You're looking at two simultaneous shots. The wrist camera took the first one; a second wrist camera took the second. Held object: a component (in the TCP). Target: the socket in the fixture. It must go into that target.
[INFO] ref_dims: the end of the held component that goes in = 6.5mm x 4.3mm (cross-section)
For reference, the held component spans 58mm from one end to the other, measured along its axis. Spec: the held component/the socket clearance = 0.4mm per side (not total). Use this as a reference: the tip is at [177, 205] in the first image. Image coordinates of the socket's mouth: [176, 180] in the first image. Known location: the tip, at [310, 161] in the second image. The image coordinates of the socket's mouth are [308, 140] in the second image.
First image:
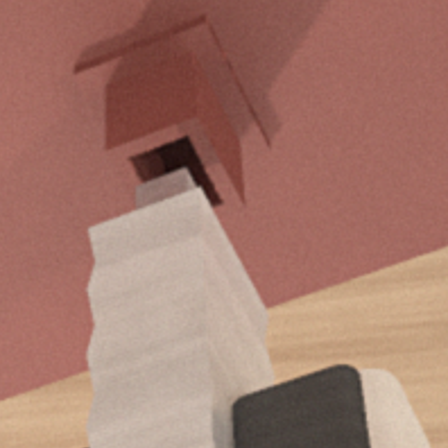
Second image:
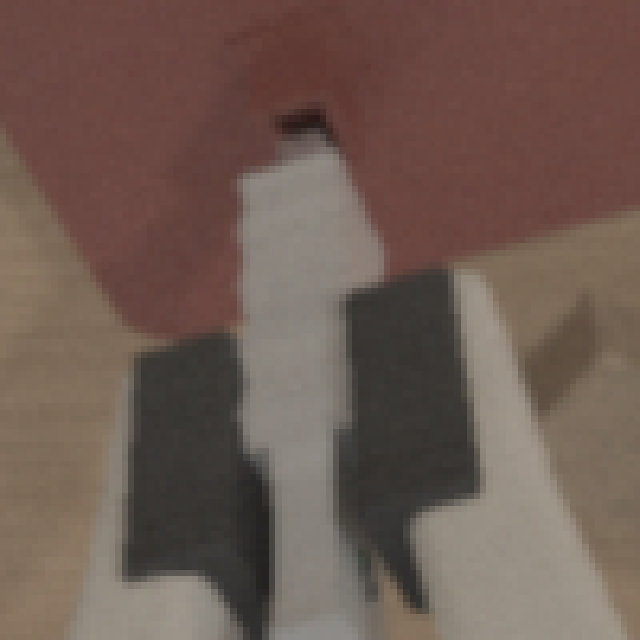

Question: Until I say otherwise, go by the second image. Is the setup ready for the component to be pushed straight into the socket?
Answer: Yes. It's lined up and straight, so slide it straight in.
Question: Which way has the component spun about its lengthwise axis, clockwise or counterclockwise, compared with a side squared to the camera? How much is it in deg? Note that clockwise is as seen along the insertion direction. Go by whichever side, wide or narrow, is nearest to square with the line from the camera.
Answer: Hard to tell from this view: probably between 7° counterclockwise and 35° counterclockwise. I'd look again from closer, or from another side.
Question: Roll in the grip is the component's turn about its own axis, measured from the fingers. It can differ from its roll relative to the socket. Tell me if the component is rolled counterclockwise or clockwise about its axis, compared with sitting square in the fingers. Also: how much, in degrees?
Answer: 0°
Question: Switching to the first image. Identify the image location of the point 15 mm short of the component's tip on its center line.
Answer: [182, 327]
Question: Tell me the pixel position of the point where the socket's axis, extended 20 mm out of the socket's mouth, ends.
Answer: [183, 343]
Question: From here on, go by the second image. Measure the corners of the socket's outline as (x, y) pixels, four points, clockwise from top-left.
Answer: [270, 120], [320, 104], [346, 159], [297, 174]
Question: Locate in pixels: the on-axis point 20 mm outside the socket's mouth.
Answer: [316, 279]
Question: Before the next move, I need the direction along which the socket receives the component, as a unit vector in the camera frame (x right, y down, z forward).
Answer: [0.02, -0.66, 0.75]
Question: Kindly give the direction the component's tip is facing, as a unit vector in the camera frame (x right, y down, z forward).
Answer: [0.02, -0.66, 0.75]
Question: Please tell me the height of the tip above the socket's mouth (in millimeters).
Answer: 3.3
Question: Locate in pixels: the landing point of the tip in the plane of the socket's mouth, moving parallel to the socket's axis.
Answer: [308, 140]
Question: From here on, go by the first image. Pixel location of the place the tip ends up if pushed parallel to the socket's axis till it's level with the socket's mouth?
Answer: [176, 180]
